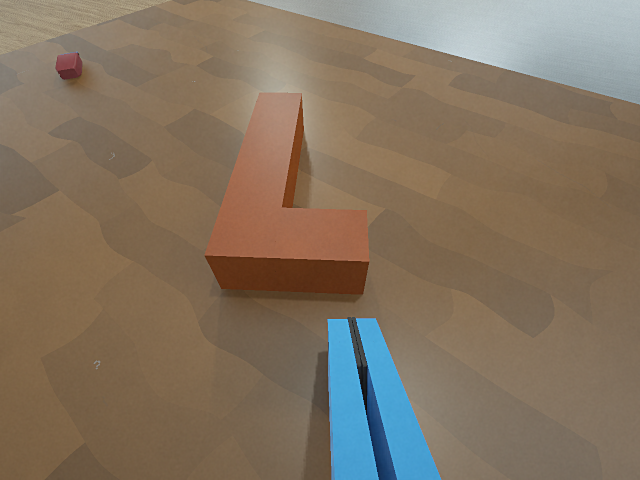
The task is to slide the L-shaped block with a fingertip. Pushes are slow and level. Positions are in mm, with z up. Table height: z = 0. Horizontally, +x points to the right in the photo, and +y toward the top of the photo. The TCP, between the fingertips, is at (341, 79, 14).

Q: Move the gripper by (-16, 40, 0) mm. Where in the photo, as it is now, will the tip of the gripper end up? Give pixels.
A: (309, 256)

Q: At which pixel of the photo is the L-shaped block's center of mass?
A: (278, 189)

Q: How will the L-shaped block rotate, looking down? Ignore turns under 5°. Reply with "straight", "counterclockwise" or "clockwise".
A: straight

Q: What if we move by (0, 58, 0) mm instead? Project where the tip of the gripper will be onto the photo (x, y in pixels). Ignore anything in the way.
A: (343, 223)
